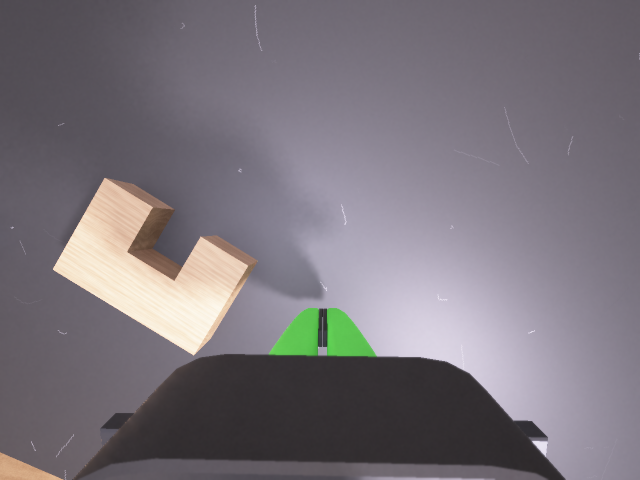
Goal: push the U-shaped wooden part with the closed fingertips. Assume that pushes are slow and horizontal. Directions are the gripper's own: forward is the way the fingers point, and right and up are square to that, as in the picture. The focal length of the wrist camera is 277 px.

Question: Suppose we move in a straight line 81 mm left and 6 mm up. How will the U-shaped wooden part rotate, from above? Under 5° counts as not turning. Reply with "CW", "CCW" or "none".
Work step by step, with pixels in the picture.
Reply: The push goes from [322, 314] to [171, 301].
In the picture, it goes mostly left.
The center of mass is at [159, 269]. Projected to the push's height, it's at [153, 270].
The push's line passes below the center of mass.
Pushing left, below the center of mass, turns it clockwise.
Answer: CW
